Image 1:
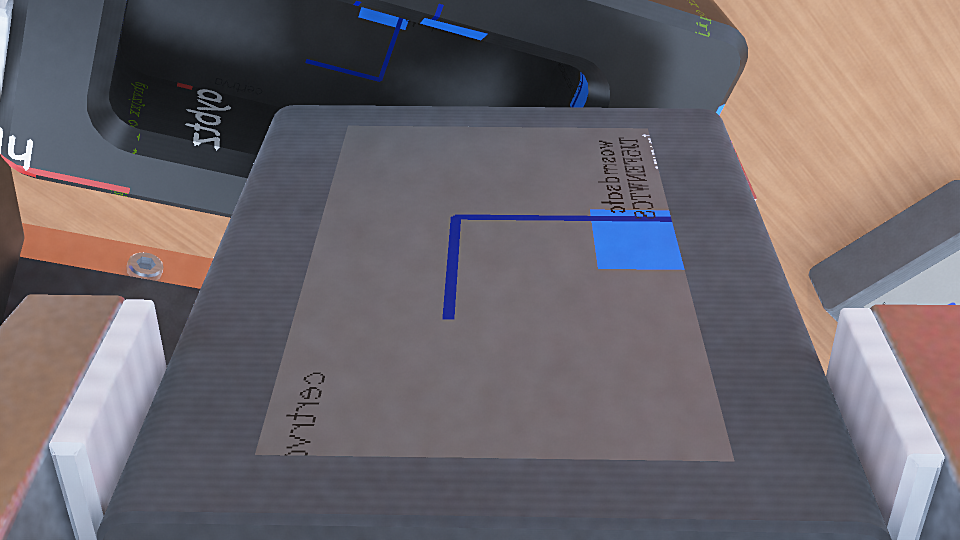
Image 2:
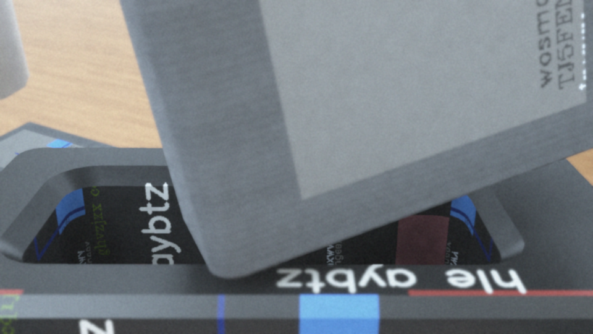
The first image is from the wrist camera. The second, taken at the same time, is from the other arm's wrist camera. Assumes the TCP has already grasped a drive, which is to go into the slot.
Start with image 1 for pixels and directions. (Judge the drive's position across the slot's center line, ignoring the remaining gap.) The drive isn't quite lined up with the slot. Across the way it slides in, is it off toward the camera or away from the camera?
away

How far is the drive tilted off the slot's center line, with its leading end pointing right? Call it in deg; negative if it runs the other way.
9

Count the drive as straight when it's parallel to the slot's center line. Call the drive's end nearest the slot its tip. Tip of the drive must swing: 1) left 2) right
1

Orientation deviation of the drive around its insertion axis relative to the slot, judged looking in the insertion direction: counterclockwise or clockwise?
counterclockwise

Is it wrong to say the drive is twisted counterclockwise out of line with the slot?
No

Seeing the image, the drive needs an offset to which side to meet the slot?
The left

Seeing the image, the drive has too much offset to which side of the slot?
The right

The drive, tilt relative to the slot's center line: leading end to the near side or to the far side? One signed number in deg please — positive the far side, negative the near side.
7

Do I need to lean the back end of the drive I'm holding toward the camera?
No.
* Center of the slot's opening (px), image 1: (359, 105)
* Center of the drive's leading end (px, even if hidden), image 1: (496, 180)
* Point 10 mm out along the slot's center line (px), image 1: (367, 157)
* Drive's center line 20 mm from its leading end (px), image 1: (495, 291)
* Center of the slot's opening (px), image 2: (264, 208)
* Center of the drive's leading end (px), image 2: (412, 171)
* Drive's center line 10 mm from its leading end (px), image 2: (398, 73)
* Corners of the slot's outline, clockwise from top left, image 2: (69, 171), (465, 172), (513, 254), (7, 253)
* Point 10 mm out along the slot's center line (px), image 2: (263, 116)
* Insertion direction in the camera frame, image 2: [-0.01, 0.92, 0.40]
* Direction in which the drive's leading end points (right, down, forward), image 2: [0.19, 0.90, 0.38]
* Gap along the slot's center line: 5 mm
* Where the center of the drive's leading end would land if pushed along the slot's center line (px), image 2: (408, 217)
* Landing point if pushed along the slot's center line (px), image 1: (488, 154)
